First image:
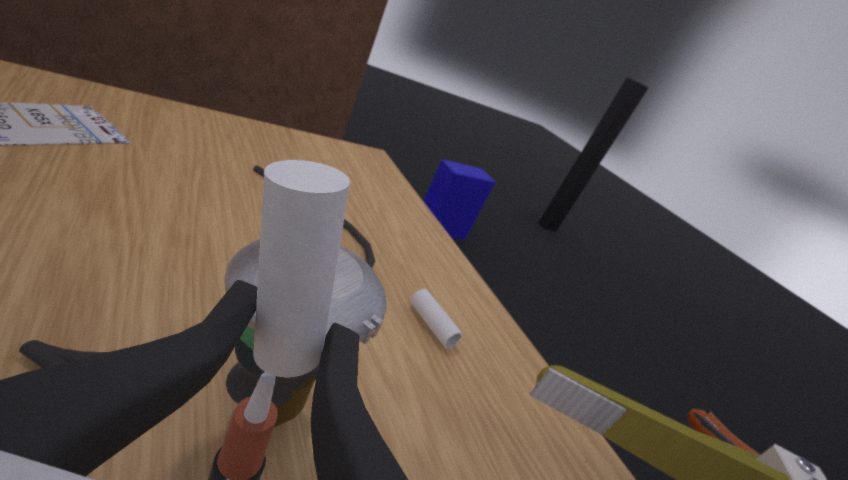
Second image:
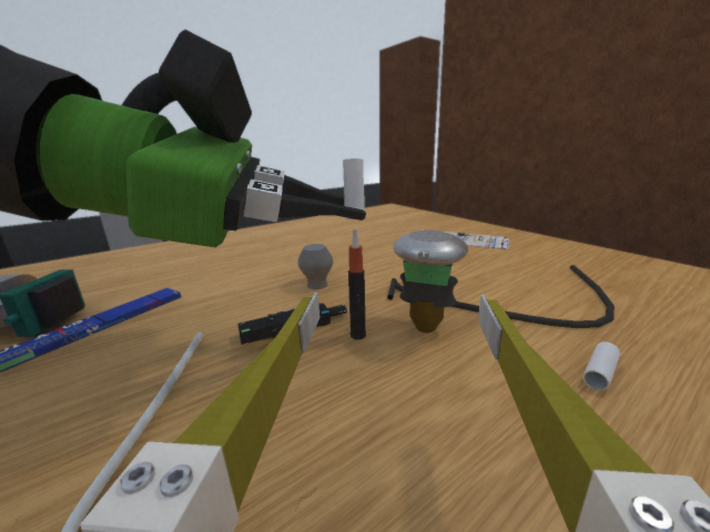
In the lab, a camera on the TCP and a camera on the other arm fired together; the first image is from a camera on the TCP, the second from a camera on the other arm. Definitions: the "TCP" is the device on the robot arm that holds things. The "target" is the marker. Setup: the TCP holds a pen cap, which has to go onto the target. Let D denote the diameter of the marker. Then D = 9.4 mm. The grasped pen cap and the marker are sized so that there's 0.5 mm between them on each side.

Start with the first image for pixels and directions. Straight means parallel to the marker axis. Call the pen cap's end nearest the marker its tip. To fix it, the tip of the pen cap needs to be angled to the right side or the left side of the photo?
It needs to be angled to the left side.
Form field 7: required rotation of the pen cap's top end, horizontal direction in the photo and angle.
Right, 10°
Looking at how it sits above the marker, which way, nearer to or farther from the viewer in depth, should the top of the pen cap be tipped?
Toward the viewer
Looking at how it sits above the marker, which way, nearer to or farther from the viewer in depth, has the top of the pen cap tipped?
Away from the viewer
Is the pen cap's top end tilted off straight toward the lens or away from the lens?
Away from the lens, 2 degrees.
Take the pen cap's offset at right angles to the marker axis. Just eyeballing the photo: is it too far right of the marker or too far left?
It's too far right.
